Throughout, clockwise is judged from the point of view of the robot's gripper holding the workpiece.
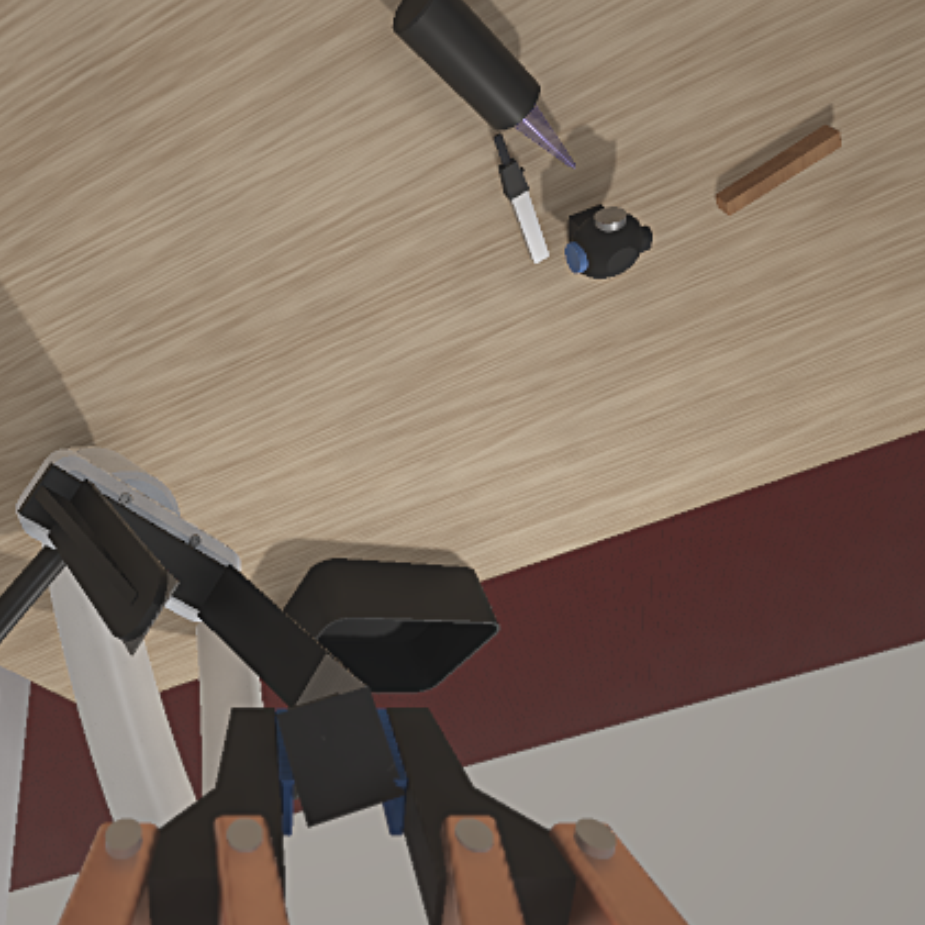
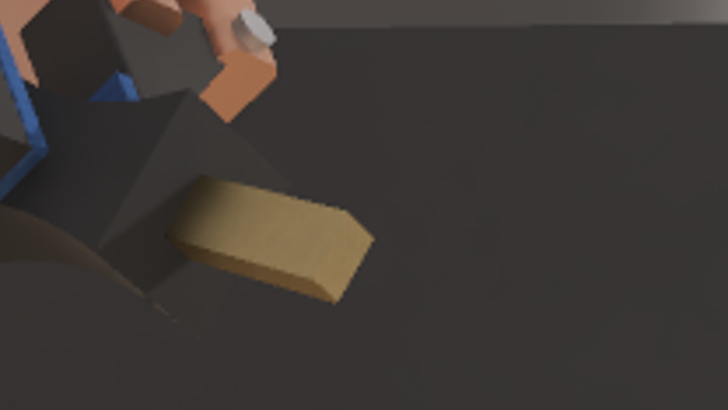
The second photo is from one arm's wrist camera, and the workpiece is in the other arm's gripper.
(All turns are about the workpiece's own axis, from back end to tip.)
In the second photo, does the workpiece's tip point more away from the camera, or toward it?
toward
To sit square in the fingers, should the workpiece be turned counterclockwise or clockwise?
clockwise
